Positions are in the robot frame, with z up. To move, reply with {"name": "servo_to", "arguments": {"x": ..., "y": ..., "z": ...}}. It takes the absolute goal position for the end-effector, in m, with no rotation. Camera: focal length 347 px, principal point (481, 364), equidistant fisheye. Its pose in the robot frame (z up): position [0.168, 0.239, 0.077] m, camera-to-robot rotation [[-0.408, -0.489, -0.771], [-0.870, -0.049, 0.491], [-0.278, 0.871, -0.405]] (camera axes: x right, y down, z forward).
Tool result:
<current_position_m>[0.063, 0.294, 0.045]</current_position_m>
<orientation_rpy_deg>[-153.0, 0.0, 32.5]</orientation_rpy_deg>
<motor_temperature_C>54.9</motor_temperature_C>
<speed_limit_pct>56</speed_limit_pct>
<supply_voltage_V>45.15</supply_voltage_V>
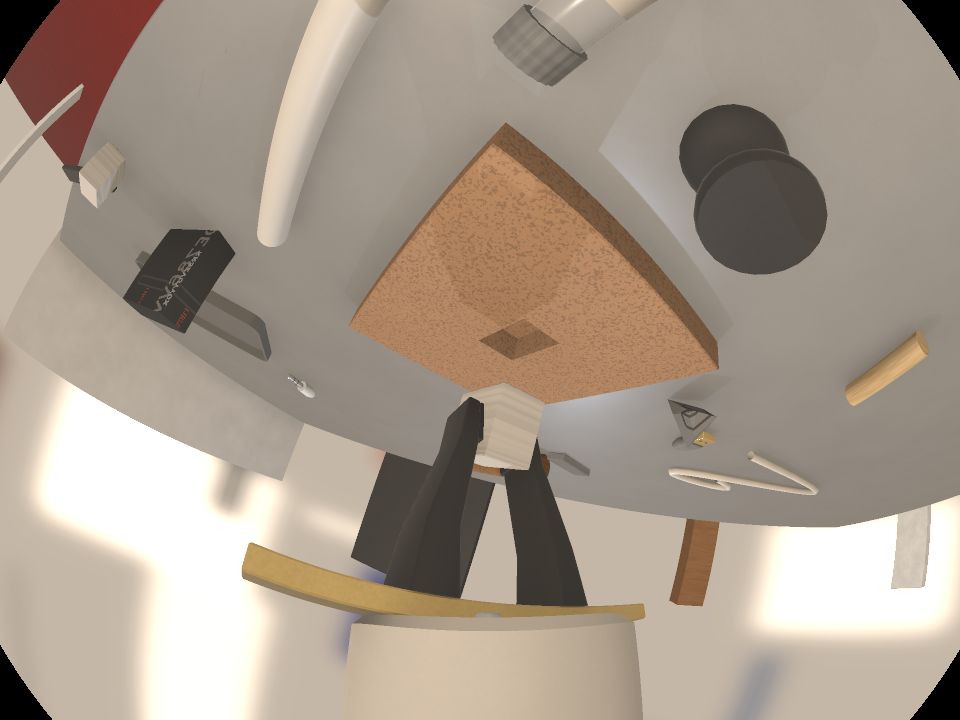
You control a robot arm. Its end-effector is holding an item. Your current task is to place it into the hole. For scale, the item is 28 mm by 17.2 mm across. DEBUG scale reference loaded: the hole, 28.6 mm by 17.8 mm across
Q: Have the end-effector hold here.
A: {"name": "servo_to", "arguments": {"x": 0.063, "y": 0.294, "z": 0.045}}
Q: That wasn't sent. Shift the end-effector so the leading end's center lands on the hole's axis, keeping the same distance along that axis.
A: {"name": "servo_to", "arguments": {"x": 0.064, "y": 0.294, "z": 0.045}}
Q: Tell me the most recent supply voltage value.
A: 45.15 V
